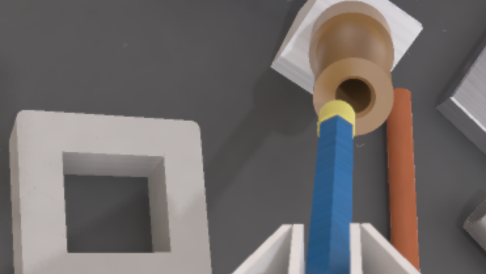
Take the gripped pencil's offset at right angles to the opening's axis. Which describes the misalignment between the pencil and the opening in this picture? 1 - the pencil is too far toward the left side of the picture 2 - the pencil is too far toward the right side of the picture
1
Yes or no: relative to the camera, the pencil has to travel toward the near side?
Yes
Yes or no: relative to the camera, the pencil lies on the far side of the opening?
Yes
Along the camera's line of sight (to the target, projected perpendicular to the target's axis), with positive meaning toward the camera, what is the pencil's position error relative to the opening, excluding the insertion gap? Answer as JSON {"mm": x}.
{"mm": -0.8}
